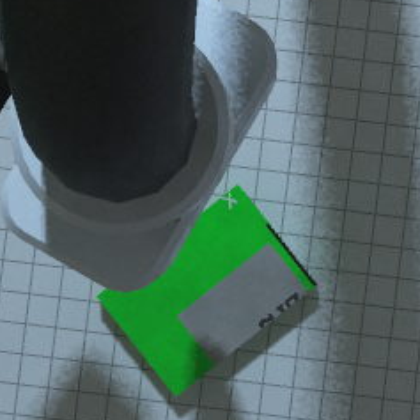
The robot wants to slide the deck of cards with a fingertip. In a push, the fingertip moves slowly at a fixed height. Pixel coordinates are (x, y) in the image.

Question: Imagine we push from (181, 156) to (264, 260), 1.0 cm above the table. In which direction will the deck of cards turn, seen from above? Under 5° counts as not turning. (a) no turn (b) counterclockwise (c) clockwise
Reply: c
